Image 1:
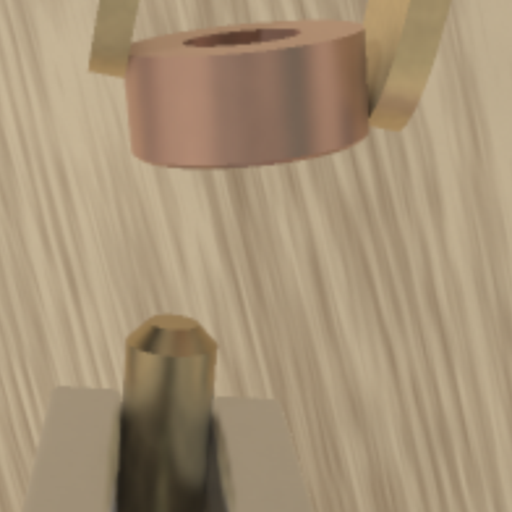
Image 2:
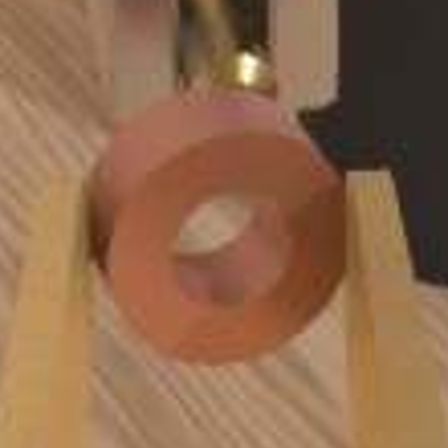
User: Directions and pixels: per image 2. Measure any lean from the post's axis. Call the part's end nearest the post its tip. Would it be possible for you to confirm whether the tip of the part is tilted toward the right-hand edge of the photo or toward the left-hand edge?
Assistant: It is tilted toward the left-hand edge.
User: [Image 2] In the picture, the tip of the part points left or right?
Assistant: left
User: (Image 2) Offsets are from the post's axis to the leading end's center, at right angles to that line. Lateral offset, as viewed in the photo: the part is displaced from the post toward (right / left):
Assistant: Left
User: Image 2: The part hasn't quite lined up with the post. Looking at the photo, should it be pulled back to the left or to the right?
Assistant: It should be pulled back to the right.
